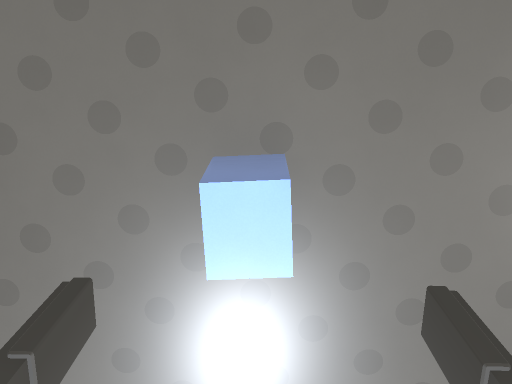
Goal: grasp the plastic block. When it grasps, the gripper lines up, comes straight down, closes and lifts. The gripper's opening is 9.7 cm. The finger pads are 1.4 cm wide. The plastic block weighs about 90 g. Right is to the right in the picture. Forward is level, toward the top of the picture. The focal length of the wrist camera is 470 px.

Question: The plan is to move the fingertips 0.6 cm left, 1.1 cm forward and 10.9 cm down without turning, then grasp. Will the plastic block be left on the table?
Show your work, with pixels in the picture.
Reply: Open fingertips: (154, 179) and (343, 183)
Their height above the table: 1.5 cm
Way in: clear.
The fingers overlap it by 4.2 cm from their tips.
Width at the pads: 3.9 cm
Once gripped, the pads press on it head-on.
Weight: about 90 g
Center of mass: (249, 211), 1.2 cm horizontally from the middle of where it's gripped
The pads can hold that.
Answer: No

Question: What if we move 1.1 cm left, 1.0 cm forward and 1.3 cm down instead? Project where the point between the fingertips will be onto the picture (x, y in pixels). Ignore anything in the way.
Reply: (224, 256)

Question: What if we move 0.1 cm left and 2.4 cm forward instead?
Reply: (256, 231)

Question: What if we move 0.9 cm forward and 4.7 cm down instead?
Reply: (259, 225)
